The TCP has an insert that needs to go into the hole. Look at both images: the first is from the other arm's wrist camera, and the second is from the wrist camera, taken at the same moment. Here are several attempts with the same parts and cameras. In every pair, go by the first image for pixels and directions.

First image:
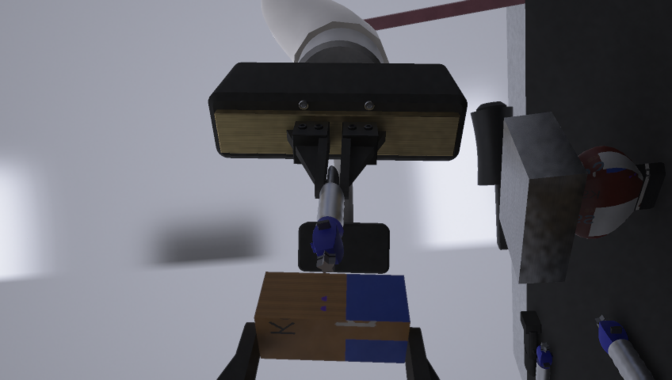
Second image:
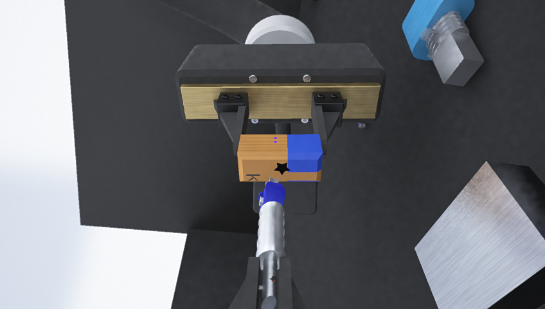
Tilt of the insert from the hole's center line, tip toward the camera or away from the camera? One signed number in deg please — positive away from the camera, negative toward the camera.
0
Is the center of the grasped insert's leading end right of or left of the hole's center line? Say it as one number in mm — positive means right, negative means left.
-4.2
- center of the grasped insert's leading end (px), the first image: (326, 267)
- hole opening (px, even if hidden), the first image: (338, 291)
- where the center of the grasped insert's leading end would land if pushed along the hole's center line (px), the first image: (324, 290)

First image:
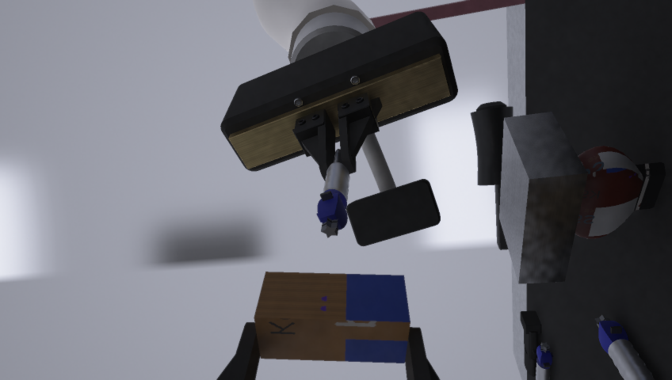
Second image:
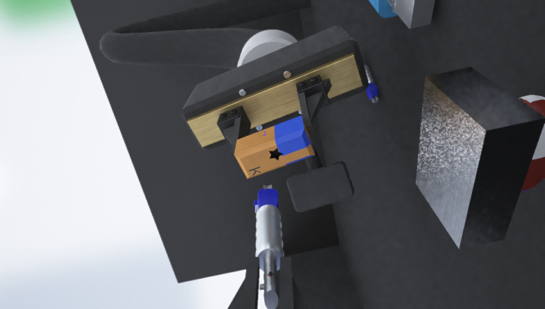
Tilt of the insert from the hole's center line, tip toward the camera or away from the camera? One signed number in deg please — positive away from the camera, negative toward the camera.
-1
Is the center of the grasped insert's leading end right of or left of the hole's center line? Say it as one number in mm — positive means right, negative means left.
-4.1
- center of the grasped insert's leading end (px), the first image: (329, 231)
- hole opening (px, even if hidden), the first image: (338, 291)
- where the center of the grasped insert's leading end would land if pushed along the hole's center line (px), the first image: (324, 291)

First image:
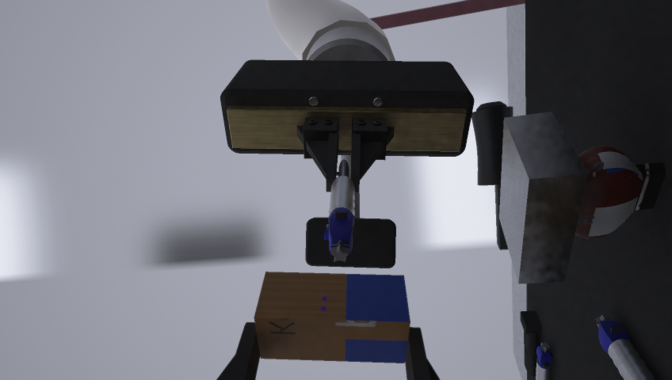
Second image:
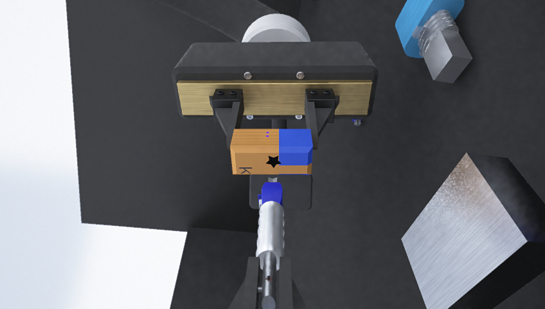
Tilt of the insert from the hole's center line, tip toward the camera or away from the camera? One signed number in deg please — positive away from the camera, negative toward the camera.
0
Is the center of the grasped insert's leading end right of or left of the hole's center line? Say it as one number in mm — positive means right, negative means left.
0.0
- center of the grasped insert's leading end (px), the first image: (339, 256)
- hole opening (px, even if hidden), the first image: (338, 291)
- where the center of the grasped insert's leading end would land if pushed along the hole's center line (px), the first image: (338, 291)

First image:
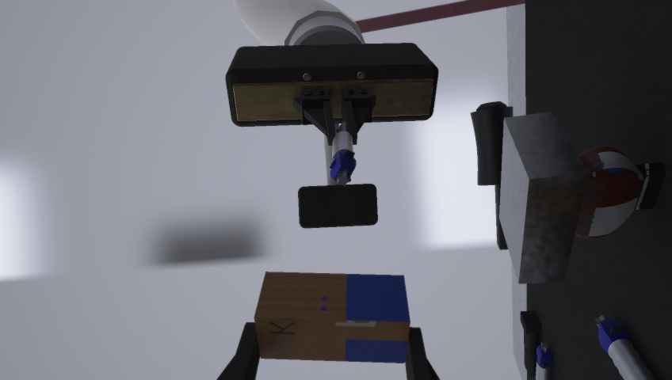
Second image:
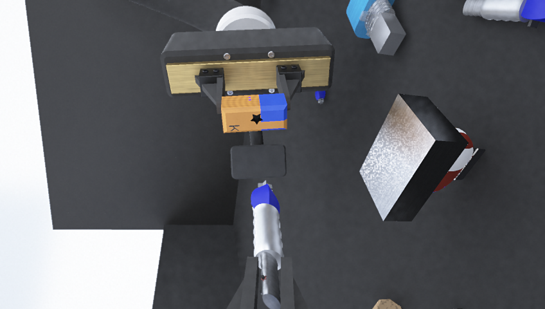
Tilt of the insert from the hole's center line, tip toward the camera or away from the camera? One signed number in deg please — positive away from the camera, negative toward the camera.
-3
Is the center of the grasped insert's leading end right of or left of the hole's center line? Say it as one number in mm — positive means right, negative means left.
0.0
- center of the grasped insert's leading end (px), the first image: (343, 180)
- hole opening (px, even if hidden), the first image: (338, 291)
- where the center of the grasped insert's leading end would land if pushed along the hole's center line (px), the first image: (338, 291)
